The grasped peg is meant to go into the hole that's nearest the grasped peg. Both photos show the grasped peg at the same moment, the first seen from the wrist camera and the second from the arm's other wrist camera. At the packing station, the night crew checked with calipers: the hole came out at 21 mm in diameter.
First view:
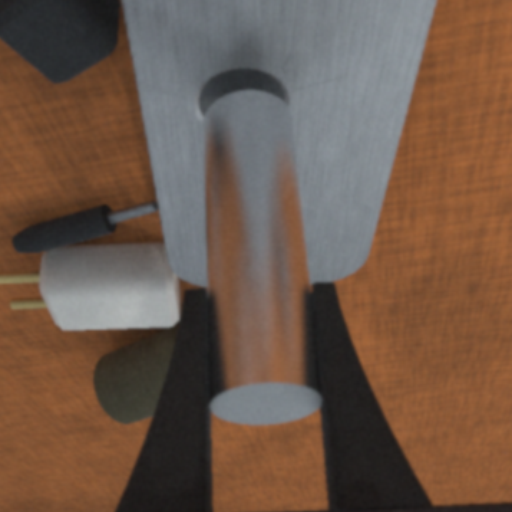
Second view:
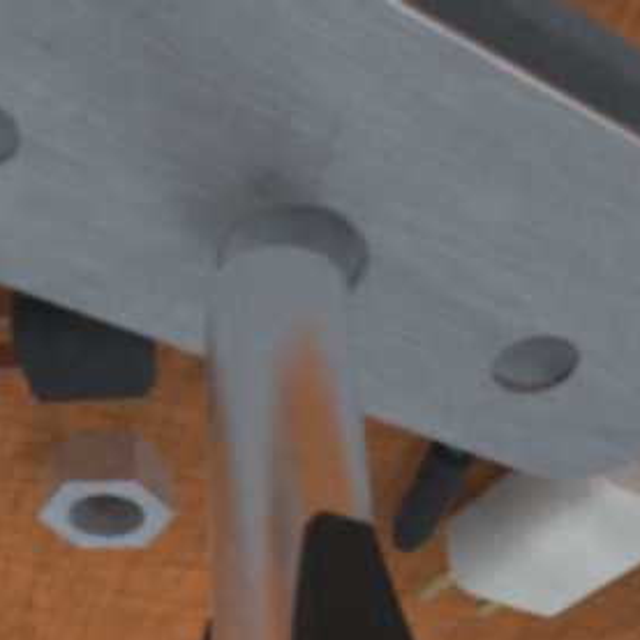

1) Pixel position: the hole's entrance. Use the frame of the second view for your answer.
[292, 264]
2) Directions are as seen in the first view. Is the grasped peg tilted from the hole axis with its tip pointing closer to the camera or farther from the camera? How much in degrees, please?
0.0°
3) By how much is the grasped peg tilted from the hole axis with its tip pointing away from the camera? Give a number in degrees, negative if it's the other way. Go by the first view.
0.0
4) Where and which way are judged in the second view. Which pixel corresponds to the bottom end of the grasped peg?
[276, 300]
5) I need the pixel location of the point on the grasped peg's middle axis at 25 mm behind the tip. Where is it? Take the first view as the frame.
[253, 211]
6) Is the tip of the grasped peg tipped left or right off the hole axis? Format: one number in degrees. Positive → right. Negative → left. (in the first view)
-0.3
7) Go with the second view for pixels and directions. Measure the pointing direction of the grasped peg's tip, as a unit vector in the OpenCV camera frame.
[-0.04, -0.88, 0.48]
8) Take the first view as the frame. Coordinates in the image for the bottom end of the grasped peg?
[247, 124]
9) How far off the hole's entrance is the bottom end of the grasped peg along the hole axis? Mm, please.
10 mm
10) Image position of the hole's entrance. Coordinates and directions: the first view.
[241, 105]
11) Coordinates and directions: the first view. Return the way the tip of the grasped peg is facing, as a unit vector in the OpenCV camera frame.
[-0.04, -0.88, 0.47]
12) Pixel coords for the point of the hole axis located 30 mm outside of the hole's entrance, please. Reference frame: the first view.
[247, 204]
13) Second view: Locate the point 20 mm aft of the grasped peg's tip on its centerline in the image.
[283, 410]
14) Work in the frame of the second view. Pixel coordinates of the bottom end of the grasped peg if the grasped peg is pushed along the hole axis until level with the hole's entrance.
[273, 250]
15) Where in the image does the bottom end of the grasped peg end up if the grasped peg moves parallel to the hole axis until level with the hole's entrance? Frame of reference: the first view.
[246, 92]
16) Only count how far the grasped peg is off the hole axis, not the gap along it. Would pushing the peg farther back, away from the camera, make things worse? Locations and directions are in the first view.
No
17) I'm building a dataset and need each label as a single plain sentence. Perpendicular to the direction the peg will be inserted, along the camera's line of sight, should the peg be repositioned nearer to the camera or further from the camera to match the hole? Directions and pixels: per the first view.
It should be repositioned further from the camera.
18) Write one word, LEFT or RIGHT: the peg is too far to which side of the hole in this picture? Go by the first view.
RIGHT
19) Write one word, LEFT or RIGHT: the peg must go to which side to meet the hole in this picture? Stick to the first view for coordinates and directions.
LEFT
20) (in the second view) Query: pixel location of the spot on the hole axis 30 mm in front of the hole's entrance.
[303, 423]
